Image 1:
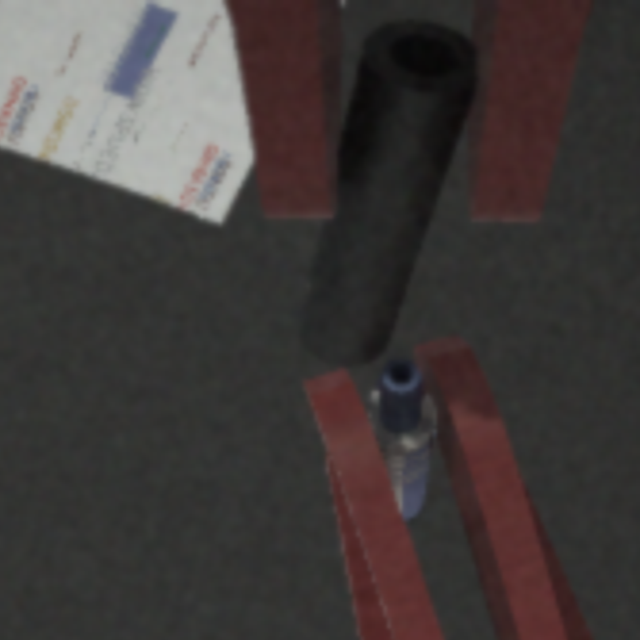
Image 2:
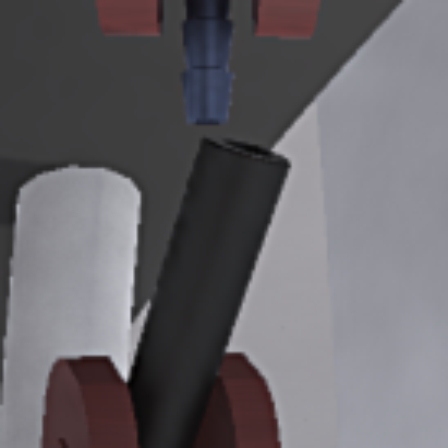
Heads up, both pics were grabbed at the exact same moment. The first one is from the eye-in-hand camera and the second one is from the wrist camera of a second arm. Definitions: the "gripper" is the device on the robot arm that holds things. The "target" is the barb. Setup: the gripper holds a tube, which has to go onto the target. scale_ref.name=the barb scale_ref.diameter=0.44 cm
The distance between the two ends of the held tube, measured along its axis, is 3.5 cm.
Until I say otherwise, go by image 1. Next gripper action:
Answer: Swing the tube's rear end 10 degrees left and 20 degrees down in the image, pivoting on its leading end. Move the tube 5.1 mm right and 3.7 mm down in the image. Then guide it straight on.
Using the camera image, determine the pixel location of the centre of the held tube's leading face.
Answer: [344, 333]
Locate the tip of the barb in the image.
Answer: [400, 374]
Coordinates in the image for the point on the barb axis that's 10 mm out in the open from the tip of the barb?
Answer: [401, 347]
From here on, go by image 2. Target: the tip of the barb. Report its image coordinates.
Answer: [206, 122]
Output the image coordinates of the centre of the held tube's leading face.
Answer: [247, 148]
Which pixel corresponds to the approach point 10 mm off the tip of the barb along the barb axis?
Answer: [206, 235]
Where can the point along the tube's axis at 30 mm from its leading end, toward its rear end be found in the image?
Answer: [155, 432]
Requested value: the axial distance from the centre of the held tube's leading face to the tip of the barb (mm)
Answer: 1.6 mm
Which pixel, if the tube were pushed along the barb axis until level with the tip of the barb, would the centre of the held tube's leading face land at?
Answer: [247, 131]
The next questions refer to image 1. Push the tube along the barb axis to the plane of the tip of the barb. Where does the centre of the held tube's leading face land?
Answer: [344, 338]
